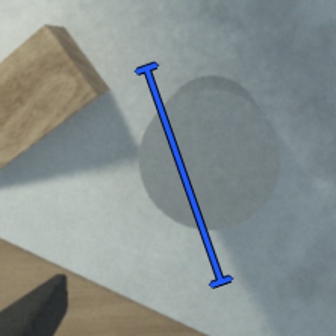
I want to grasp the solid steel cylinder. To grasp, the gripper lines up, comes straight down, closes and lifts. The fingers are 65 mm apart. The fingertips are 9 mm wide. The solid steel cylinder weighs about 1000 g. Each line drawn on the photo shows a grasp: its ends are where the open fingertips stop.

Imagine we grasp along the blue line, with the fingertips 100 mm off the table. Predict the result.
The fingers miss it, and close on air.
